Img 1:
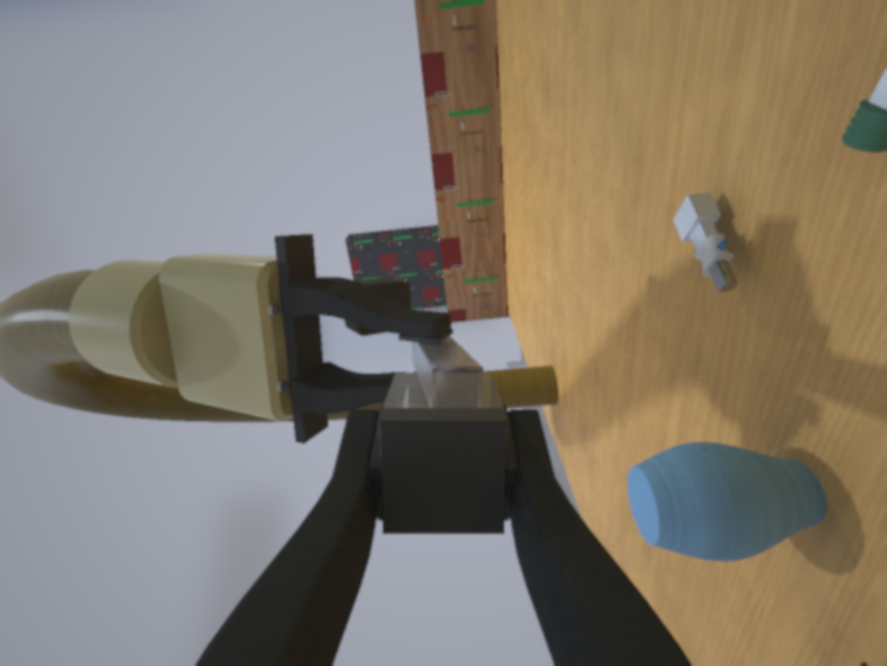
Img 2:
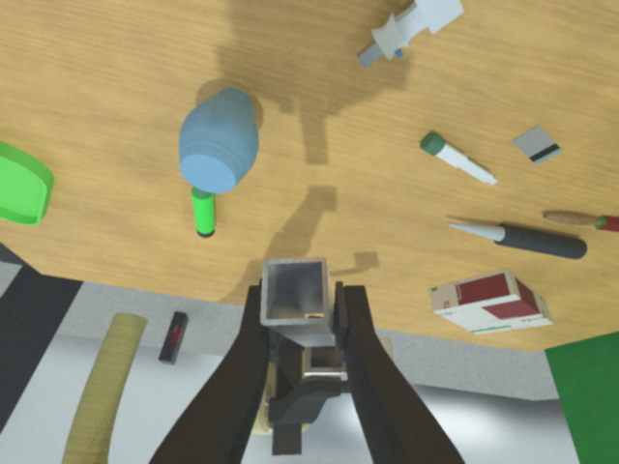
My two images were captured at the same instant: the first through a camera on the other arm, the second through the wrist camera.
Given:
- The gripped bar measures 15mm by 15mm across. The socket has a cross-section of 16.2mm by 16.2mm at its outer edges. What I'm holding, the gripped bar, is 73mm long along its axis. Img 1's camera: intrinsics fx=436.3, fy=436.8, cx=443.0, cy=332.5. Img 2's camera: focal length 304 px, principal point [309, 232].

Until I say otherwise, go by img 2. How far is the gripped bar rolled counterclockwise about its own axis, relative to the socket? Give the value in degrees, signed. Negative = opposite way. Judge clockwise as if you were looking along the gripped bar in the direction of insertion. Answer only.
0

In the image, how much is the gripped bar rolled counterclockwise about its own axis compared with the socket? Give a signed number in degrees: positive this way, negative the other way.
0
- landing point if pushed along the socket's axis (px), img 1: [461, 428]
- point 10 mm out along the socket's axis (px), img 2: [326, 345]

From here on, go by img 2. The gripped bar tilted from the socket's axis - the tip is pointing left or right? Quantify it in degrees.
4° right

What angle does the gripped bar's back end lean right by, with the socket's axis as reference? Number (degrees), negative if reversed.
-4
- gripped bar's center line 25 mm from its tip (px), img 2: [314, 320]
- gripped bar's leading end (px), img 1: [458, 392]
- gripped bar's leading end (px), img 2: [319, 328]
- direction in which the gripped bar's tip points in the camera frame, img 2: [0.11, 0.41, 0.91]
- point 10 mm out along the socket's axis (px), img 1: [443, 400]

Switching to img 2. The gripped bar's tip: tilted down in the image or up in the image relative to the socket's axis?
up

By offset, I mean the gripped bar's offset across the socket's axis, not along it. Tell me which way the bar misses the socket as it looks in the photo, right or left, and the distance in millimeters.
Left, 3.0 millimeters

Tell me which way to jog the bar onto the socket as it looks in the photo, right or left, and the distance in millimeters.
Right, 3.0 millimeters
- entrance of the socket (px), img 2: [326, 350]
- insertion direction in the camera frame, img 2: [0.04, 0.54, 0.84]
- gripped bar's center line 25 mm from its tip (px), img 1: [444, 371]
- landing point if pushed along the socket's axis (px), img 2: [320, 341]

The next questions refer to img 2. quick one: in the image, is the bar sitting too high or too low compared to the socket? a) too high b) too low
a

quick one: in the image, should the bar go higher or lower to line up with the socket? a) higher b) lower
b
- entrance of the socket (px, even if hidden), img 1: [443, 416]
